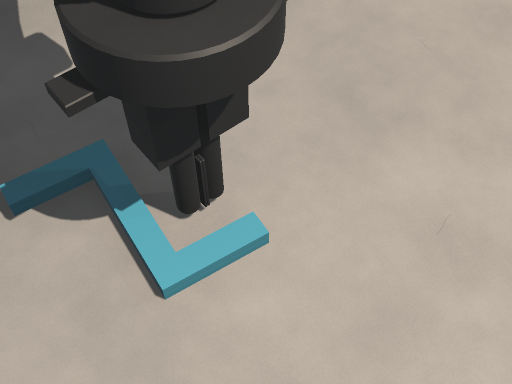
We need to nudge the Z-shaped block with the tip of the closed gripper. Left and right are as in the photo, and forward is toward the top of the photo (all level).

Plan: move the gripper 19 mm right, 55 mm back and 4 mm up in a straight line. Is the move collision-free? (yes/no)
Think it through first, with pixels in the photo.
Path of the gripper's tip: (200, 198) to (234, 290)
Height above the table: 6 mm to 9 mm
After 18 mm, a finger hits the Z-shaped block at (204, 237).
Answer: no
